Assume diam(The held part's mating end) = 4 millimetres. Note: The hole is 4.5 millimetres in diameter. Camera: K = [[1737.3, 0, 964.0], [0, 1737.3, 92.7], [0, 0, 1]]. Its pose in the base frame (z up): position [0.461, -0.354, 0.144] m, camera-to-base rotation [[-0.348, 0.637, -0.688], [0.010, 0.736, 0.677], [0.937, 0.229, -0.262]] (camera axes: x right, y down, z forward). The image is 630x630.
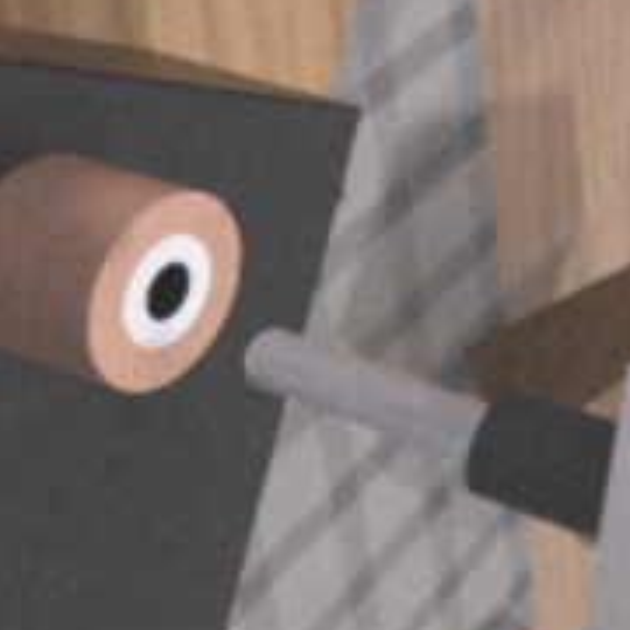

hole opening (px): [168, 291]
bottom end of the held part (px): [258, 354]
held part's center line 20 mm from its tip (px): [524, 450]
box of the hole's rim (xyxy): [144, 260, 191, 322]
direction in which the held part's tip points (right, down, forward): [-0.94, -0.27, 0.22]
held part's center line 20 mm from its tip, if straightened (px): [521, 439]
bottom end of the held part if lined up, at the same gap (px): [299, 332]
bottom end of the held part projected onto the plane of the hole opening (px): [124, 311]
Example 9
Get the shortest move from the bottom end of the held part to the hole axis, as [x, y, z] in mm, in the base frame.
[-3.6, 1.9, 0.0]
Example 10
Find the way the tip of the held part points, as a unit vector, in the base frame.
[0.00, -0.06, -1.00]
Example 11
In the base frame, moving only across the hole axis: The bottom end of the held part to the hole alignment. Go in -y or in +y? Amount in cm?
+y, 0.19 cm
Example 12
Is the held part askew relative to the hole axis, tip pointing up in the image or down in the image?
up
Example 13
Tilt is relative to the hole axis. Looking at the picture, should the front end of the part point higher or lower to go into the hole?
lower
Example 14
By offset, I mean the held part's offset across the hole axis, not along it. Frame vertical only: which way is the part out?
Toward the bottom
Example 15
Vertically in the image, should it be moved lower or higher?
Higher
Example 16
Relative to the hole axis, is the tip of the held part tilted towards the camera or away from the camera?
towards
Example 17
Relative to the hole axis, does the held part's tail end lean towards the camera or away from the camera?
away
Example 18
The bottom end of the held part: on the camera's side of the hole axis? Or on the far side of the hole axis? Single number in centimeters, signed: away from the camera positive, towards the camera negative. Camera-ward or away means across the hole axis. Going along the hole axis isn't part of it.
-0.34
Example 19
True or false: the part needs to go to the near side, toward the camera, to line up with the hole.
False
